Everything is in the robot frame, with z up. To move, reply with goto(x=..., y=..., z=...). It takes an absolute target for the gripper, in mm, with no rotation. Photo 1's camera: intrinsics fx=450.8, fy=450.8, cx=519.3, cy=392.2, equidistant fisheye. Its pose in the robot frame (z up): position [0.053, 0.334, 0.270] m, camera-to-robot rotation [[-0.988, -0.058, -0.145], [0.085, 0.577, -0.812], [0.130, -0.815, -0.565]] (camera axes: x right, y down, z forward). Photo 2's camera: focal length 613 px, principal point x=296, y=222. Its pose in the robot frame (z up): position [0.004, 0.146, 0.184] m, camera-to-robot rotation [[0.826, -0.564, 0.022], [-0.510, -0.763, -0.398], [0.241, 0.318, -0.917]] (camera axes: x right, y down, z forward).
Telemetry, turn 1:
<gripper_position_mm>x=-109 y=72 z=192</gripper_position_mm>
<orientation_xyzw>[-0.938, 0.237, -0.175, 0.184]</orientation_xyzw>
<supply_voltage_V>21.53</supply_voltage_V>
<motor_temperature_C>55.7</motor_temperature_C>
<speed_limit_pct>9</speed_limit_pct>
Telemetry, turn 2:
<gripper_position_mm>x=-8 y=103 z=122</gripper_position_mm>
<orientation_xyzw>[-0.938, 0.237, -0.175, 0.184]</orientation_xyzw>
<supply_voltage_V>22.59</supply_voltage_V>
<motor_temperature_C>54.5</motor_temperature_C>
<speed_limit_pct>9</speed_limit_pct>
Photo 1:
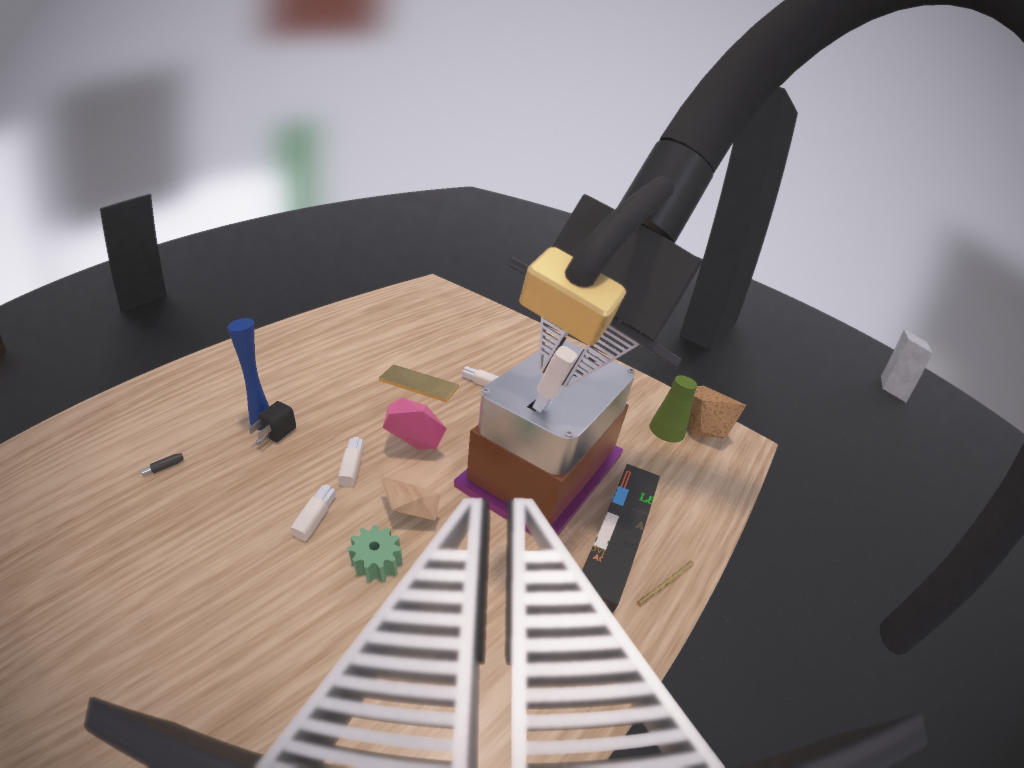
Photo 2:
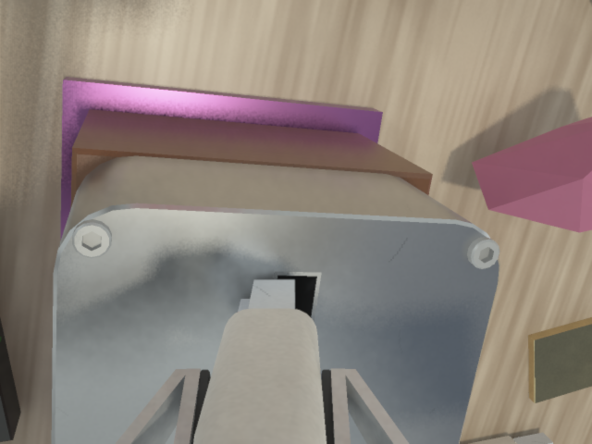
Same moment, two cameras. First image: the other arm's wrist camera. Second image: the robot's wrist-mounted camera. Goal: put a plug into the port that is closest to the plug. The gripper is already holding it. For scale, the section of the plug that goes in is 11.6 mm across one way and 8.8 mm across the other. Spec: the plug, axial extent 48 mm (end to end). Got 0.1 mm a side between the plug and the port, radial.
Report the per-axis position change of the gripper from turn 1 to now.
x=101 y=31 z=-70
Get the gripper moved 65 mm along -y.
goto(x=-8, y=38, z=122)
